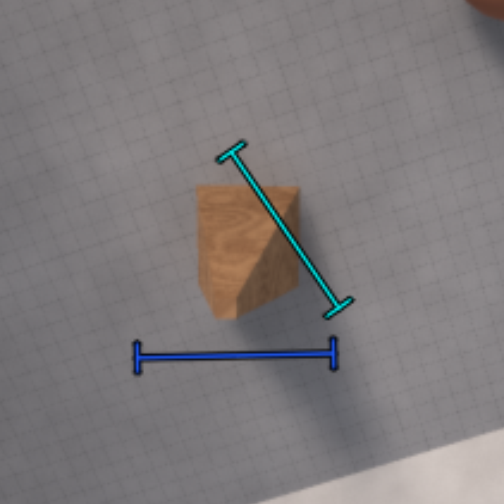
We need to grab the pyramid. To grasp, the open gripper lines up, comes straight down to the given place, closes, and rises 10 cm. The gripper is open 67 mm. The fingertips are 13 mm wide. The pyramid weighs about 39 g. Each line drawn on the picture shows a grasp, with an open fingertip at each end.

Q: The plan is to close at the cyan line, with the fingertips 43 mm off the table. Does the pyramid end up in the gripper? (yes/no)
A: no
